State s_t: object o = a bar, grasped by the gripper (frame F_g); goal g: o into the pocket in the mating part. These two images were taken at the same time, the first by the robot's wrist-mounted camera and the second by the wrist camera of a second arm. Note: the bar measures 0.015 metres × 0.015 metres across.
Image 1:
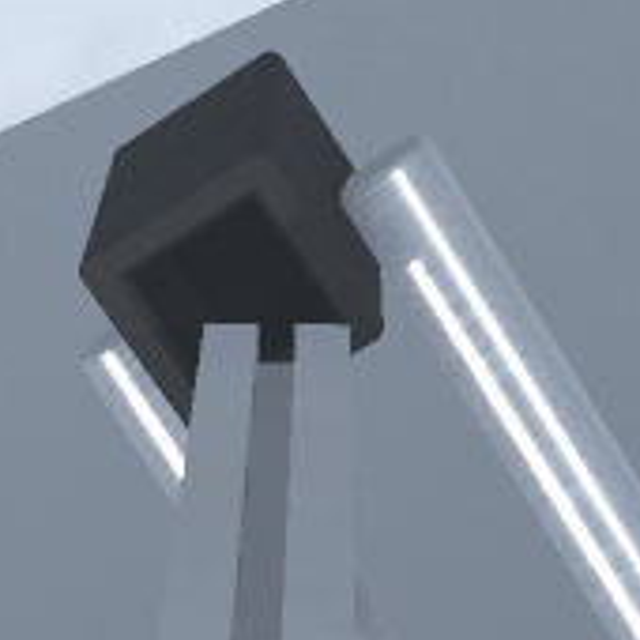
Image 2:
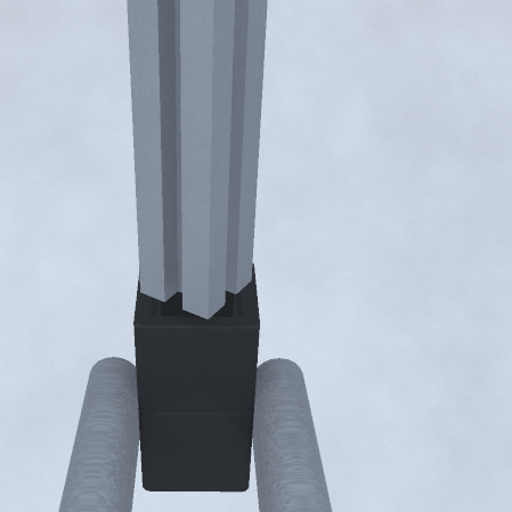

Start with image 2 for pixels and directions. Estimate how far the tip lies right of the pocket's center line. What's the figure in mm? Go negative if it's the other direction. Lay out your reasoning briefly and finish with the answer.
Tip at [196, 286], pocket at [197, 290]
Gap along the axis ≈ 7.3 mm
Pushed straight in, it lands at [196, 317]
Its miss has a component of 0.5 px left
Scale that way ≈ 5.06 px/mm
Offset = 0.5 / 5.06 = 0.1 mm
So: -0.1

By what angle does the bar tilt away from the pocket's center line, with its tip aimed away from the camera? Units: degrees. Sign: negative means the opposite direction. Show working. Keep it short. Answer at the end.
If it were straight, the bar would be seen about 56° from end-on
It's seen about 56° from end-on
Its tail end leans 56 - 56 = 0°
So: 0

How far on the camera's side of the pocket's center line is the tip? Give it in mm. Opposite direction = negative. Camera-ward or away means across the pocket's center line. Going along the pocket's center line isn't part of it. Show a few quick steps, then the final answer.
Image 2: tip at [196, 286], pocket at [197, 290]
Image 1: tip at [276, 392], pocket at [231, 300]
Let g be the gap along the axis, d the offset away from image 2's camera, and s the offset to the right in image 2
s ≈ -0.1 mm
In image 2 it looks 0.8 mm out along the axis: 0.82 g + 0.57 d = 0.8
In image 1 it looks 8.9 mm out along the axis: 0.3 g - 0.73 d - 0.62 s = 8.9
Solving: g = 7.3 mm, d = -9.1 mm
So: 9.1

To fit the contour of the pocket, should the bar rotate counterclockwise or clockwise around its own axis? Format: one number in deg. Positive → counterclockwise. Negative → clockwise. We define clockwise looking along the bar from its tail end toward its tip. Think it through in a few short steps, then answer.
Across its tip, its midline runs from [164, 273] to [230, 299]
Matched to the pocket, that would run from [156, 286] to [236, 286]
So it's rolled about 34° clockwise
So: 34

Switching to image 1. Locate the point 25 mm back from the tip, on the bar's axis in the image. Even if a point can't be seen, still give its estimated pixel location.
[270, 480]

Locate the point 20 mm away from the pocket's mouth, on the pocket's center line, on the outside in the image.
[224, 362]

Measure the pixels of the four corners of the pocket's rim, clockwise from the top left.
[127, 279], [253, 198], [335, 321], [210, 398]

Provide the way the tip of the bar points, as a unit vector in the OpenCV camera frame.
[0.04, -0.43, 0.90]

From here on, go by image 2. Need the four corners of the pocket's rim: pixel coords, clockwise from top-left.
[159, 268], [235, 269], [237, 314], [155, 313]

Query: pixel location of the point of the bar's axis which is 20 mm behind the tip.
[197, 190]

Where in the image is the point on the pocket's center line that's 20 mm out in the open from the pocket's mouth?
[197, 202]

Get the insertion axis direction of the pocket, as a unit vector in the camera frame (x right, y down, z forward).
[0.00, 0.79, 0.61]

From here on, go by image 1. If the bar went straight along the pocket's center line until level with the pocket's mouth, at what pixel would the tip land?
[278, 369]
